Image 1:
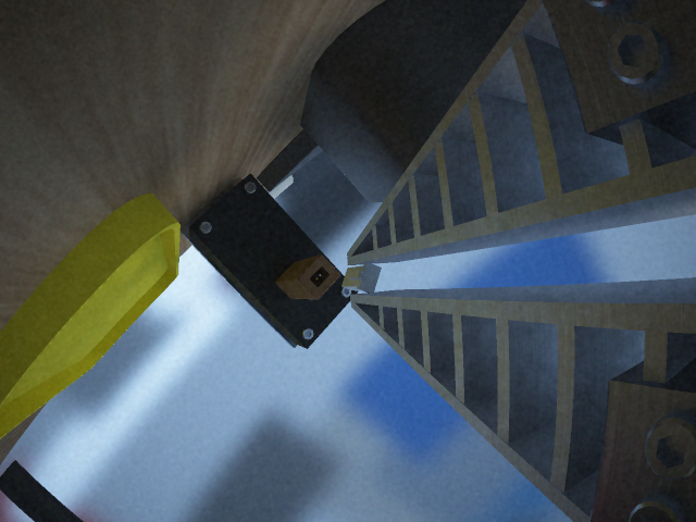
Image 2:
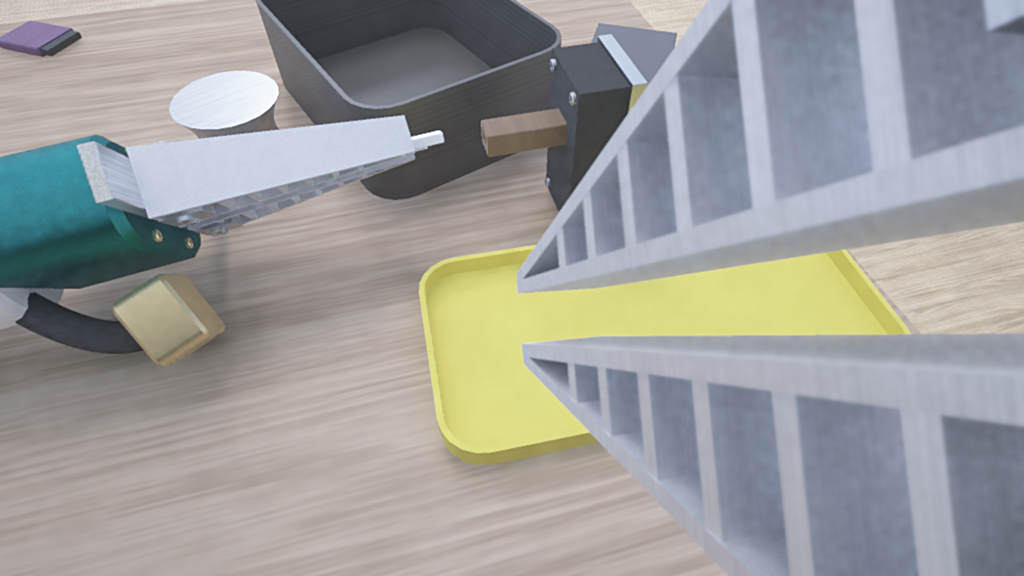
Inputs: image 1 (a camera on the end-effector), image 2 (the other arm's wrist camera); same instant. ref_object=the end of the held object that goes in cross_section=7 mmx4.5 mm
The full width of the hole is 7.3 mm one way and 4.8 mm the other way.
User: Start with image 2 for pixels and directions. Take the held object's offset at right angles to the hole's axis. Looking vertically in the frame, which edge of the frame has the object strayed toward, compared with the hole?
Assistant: The top edge
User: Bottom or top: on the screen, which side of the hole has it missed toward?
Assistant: top
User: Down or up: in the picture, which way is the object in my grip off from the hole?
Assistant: up
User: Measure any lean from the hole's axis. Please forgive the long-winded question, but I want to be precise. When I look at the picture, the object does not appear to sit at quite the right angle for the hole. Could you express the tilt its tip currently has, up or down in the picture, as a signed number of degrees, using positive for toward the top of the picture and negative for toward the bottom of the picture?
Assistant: +4°
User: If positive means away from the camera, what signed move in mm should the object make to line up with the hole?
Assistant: +1.0 mm
